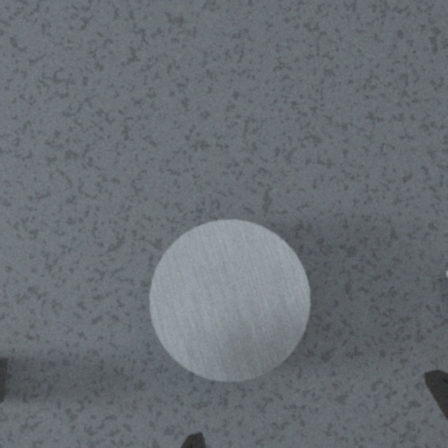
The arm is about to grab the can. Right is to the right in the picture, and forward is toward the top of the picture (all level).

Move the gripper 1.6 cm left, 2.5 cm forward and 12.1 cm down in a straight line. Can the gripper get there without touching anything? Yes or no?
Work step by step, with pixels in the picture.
Path of the gripper's tip: (314, 407) to (247, 306)
Height above the table: 14.7 cm to 2.6 cm
After 11.5 cm, a finger hits the can at (178, 332).
Answer: No
